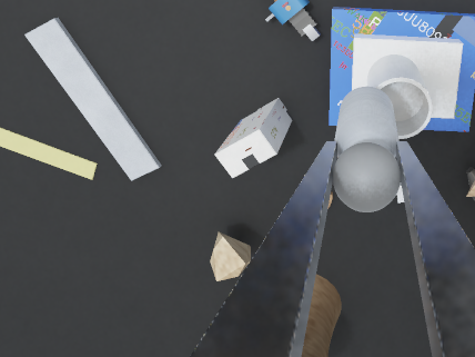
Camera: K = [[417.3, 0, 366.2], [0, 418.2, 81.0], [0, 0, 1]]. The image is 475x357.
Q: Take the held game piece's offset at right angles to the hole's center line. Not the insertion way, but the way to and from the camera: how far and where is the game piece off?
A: 9.7 mm too close to the camera
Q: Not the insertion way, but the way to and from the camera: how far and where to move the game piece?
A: 9.7 mm farther from the camera
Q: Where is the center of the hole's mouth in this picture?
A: [399, 109]
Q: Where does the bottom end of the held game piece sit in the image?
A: [366, 111]
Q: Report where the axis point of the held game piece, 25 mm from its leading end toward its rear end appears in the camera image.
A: [366, 133]
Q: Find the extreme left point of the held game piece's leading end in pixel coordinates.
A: [341, 114]
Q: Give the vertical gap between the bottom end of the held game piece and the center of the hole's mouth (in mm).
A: 23.5
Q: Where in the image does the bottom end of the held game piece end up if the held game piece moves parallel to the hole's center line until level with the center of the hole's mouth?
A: [366, 95]
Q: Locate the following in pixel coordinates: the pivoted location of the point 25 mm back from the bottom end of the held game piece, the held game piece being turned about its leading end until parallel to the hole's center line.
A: [366, 133]
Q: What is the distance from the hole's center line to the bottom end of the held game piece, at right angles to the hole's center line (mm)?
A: 19.1
